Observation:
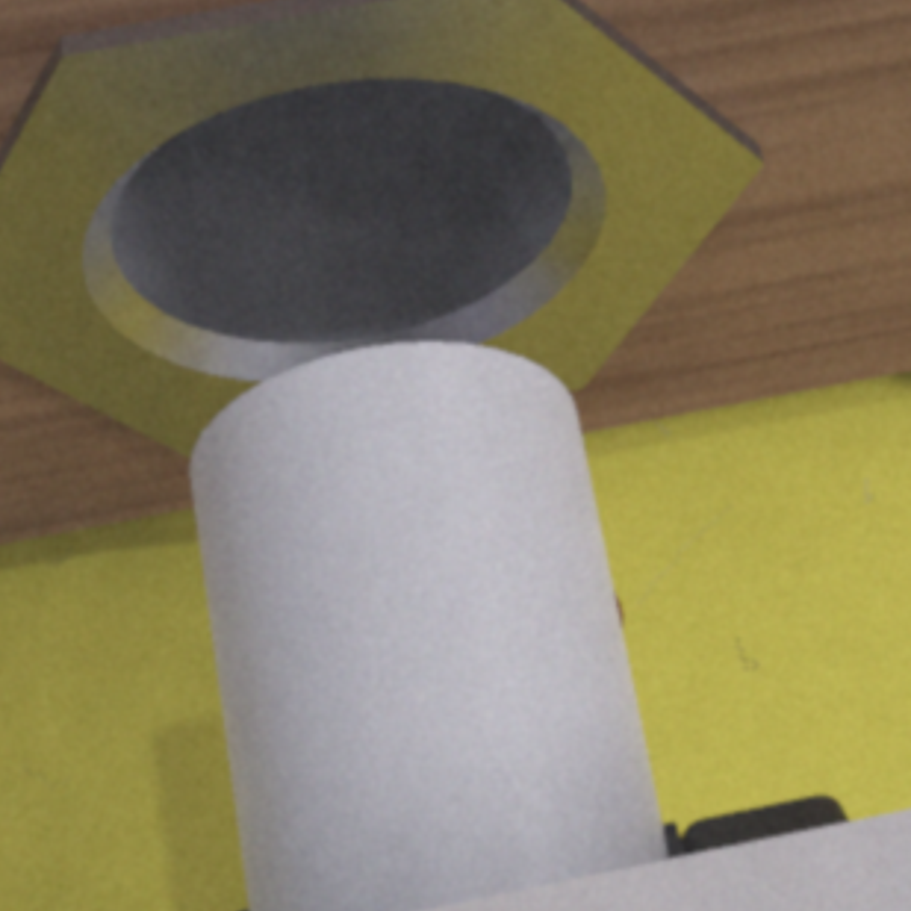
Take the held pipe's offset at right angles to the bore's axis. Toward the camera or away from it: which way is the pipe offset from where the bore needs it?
Toward
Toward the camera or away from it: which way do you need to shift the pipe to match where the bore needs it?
Away
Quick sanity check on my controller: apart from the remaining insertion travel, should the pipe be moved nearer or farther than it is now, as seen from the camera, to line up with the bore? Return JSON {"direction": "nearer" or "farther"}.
{"direction": "farther"}
